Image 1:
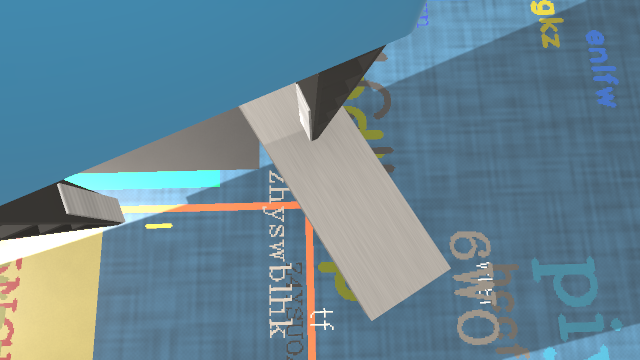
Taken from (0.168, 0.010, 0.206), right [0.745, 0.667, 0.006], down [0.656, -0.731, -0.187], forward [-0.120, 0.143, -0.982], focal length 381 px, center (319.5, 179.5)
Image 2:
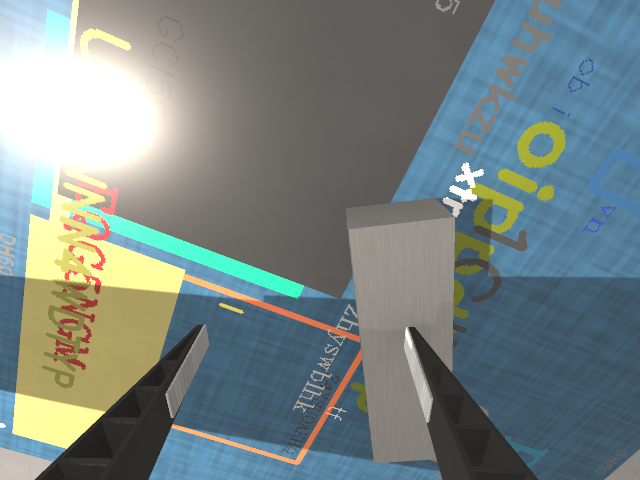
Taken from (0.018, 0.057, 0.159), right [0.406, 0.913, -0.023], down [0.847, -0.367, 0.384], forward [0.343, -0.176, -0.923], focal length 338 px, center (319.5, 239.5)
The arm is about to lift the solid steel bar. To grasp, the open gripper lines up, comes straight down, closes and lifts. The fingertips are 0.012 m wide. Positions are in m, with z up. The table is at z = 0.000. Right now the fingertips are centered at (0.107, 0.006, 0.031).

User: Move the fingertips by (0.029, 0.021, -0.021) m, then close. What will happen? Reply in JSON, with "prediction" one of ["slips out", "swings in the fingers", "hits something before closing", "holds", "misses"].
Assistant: {"prediction": "holds"}

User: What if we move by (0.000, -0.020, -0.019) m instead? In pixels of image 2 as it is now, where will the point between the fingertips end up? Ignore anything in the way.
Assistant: (273, 324)
